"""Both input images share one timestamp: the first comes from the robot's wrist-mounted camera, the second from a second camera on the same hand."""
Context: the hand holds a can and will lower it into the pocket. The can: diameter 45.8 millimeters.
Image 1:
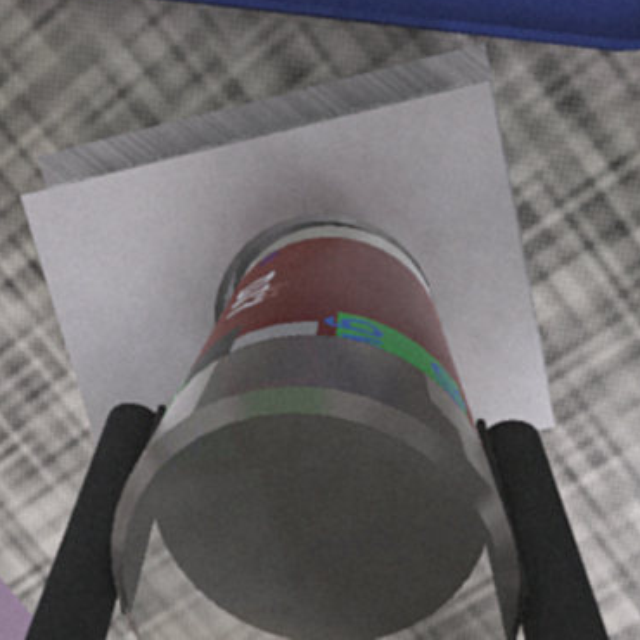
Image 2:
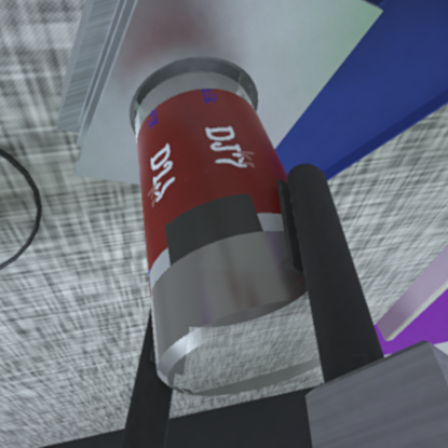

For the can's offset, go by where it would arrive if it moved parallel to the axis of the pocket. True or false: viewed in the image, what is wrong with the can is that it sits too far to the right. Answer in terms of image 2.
False

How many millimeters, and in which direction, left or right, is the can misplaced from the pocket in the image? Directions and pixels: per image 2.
1.2 mm, left

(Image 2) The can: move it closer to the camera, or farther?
Closer

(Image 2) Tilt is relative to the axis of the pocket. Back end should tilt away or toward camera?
away

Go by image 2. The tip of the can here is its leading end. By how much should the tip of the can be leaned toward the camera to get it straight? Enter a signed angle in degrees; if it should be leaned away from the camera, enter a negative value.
3°
